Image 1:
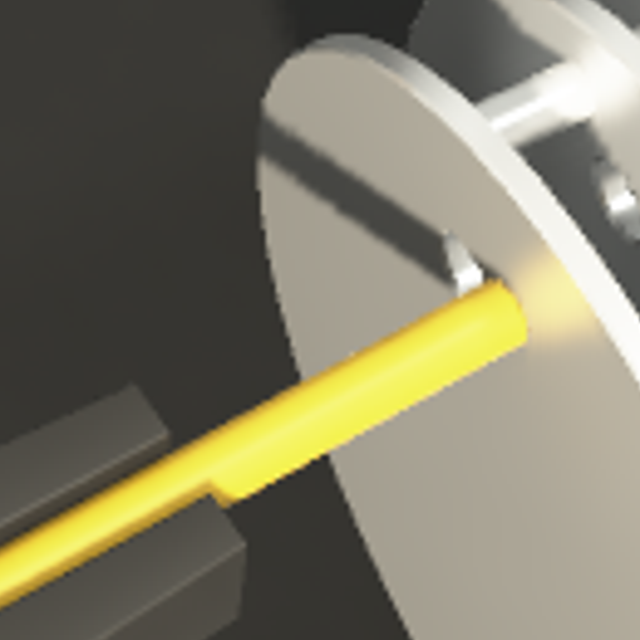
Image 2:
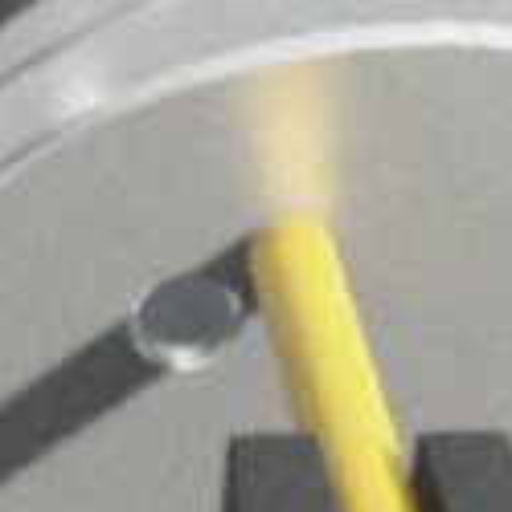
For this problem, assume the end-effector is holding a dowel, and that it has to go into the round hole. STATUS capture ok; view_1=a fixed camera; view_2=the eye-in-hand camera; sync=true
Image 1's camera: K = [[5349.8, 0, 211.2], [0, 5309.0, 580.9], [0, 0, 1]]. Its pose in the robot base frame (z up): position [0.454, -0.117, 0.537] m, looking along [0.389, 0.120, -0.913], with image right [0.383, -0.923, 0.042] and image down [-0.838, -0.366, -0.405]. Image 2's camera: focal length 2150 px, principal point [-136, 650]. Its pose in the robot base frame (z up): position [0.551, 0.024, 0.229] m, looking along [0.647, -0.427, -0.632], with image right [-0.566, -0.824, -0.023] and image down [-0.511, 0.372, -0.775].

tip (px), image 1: [510, 308]
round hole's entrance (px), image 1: [463, 275]
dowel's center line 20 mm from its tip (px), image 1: [302, 423]
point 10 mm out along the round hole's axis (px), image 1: [358, 326]
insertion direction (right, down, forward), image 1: [0.87, -0.43, 0.23]
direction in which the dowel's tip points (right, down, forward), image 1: [0.84, -0.47, 0.25]
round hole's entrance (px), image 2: [185, 322]
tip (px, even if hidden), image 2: [288, 251]
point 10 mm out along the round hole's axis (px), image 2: [192, 394]
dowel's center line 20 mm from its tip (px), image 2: [331, 398]
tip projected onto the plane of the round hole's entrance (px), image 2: [288, 249]
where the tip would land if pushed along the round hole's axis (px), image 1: [513, 307]
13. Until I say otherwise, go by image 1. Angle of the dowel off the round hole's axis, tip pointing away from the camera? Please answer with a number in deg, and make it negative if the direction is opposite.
1
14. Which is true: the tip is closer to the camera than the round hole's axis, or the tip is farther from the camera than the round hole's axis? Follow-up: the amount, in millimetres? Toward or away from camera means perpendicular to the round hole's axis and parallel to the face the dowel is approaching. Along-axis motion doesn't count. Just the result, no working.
8.4 mm closer
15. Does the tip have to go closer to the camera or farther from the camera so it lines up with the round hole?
farther
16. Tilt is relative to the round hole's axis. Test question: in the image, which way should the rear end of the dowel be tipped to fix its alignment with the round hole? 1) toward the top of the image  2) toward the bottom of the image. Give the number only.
1
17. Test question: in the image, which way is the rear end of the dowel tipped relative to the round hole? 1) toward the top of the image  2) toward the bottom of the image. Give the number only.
2
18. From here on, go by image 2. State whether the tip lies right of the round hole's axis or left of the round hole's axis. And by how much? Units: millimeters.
8.1 mm right
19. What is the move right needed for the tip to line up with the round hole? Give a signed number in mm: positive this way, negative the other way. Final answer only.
-8.1
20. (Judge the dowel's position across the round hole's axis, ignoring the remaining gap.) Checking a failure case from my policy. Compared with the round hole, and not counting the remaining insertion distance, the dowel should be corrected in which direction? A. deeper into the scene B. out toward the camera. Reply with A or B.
A
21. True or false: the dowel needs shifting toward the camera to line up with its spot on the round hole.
False
